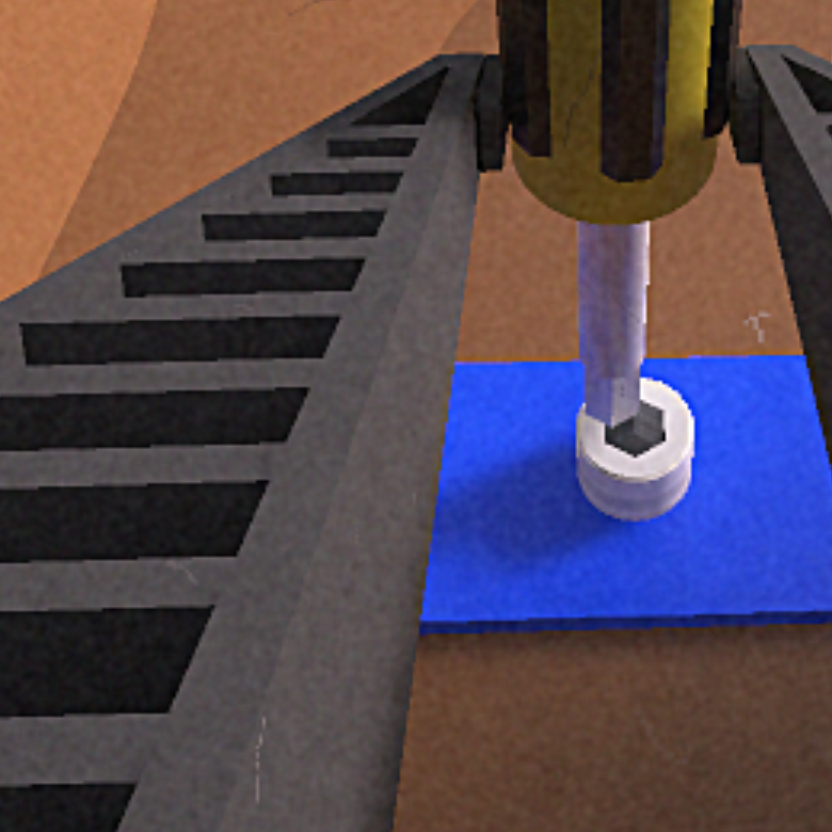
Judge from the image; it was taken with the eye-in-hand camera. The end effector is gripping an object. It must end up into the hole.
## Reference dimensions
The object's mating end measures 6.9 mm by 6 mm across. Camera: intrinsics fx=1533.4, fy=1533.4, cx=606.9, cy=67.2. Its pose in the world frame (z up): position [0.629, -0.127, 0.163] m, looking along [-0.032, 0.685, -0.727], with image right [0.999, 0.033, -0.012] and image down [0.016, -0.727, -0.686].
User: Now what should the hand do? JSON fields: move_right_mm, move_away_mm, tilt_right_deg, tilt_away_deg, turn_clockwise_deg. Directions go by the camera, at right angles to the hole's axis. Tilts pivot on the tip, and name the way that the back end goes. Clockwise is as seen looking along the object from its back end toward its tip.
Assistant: {"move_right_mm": 2.5, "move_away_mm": -1.3, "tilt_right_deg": -1, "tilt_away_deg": 0, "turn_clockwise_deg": 0}
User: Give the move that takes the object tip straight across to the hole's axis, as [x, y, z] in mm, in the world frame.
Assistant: [2.6, -1.2, 0.0]
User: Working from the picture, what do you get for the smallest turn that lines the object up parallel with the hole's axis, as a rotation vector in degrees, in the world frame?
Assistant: [0, -1, 0]
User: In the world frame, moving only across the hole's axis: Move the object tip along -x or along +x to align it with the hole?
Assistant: +x
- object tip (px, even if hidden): [611, 401]
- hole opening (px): [634, 426]
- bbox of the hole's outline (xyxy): [603, 397, 665, 455]
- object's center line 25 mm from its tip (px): [612, 266]
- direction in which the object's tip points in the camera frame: [0.00, 0.69, 0.73]
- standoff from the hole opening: 3.1 mm
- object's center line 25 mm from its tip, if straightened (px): [608, 266]
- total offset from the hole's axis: 2.9 mm
